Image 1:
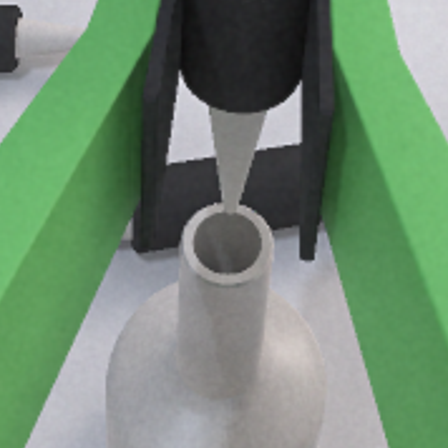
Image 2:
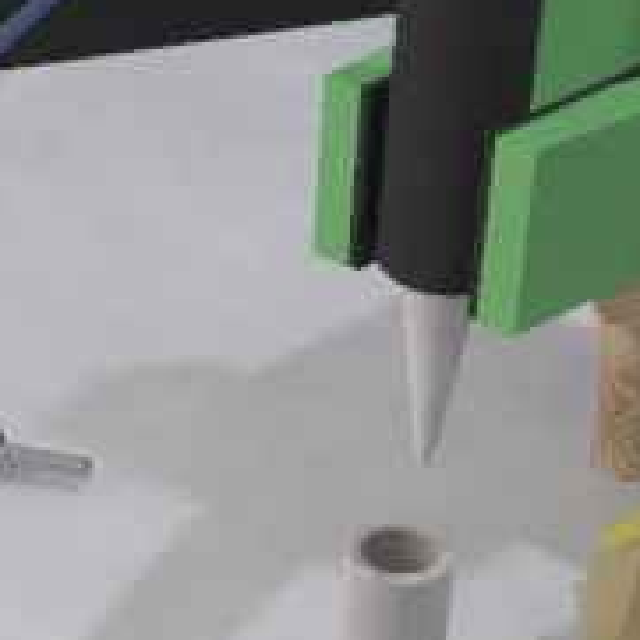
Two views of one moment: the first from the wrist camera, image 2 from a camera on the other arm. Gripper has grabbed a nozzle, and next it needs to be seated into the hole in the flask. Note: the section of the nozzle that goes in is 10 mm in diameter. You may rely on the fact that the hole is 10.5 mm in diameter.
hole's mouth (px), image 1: (227, 242)
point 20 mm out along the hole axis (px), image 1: (234, 150)
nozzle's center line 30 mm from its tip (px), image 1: (242, 52)
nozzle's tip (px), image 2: (423, 461)
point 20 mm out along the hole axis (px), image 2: (413, 415)
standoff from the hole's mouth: 12.0 mm
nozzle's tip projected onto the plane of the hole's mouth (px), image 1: (226, 262)
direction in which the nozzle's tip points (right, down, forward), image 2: [-0.05, 0.84, 0.54]
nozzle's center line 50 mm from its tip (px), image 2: (461, 85)
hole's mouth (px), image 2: (400, 551)
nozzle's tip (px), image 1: (230, 207)
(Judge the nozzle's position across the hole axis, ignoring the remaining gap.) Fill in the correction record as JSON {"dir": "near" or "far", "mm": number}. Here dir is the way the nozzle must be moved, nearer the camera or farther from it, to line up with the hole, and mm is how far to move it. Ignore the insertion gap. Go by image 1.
{"dir": "far", "mm": 3.3}
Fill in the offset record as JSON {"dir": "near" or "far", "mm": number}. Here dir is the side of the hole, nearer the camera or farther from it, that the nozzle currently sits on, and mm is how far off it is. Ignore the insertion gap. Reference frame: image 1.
{"dir": "near", "mm": 3.3}
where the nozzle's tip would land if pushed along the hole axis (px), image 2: (415, 541)
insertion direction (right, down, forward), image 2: [-0.05, 0.84, 0.54]
